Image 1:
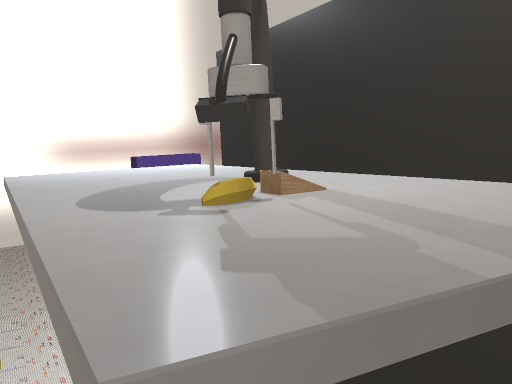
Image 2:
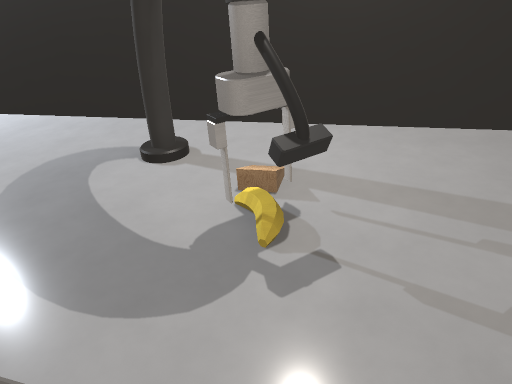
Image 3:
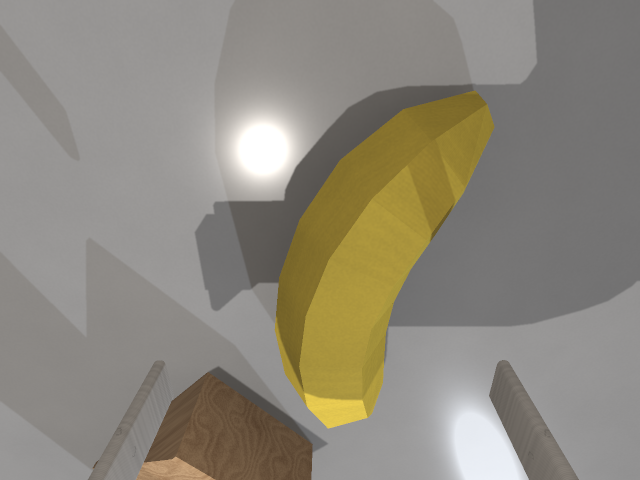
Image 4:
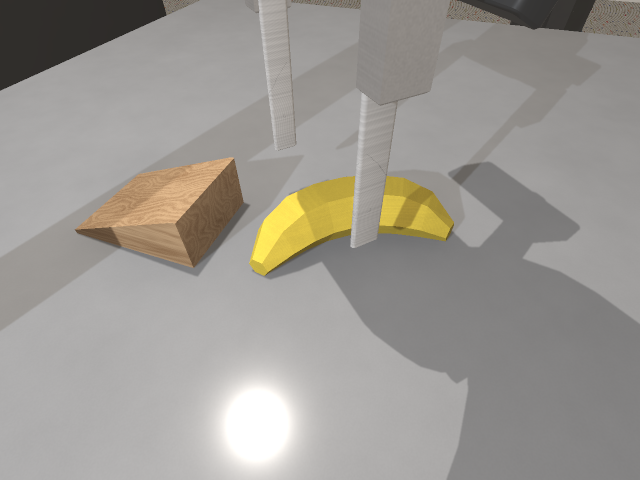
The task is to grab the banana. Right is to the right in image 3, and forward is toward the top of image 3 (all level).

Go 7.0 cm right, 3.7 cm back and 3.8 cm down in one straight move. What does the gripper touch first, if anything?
The banana
